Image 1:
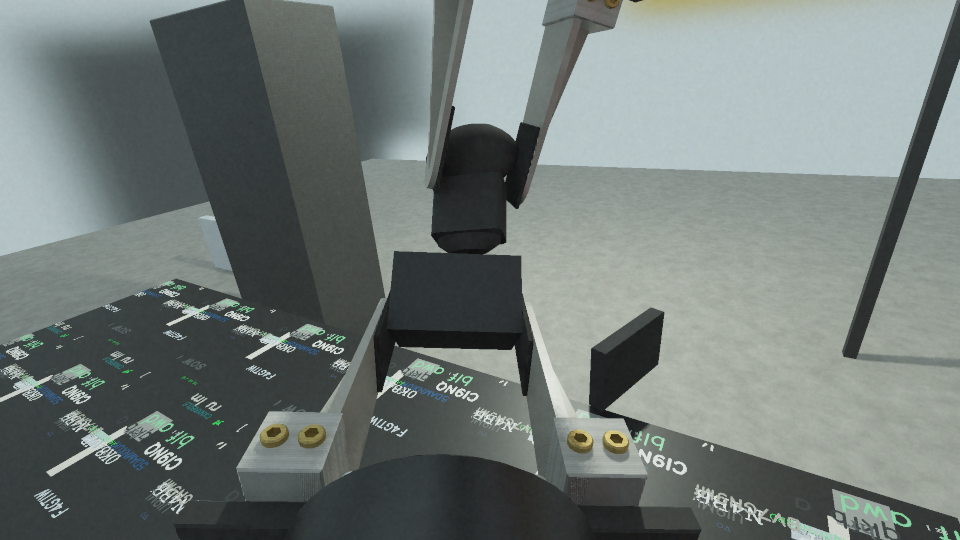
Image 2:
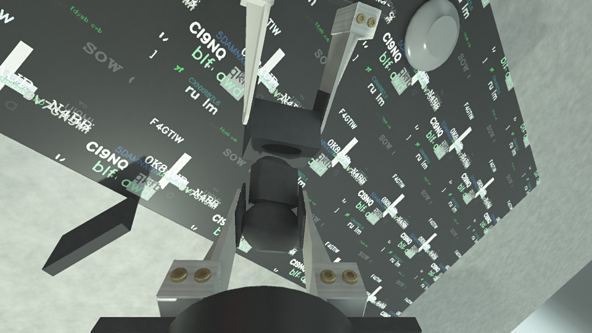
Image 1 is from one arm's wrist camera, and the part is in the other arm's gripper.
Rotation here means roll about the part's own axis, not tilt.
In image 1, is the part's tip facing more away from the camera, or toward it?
Toward
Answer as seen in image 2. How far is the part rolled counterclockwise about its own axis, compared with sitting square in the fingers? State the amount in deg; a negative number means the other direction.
-30
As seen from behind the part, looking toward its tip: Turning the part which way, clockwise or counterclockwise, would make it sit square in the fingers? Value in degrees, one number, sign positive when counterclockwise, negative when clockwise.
30
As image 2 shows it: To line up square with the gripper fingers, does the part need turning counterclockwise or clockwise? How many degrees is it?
30° counterclockwise
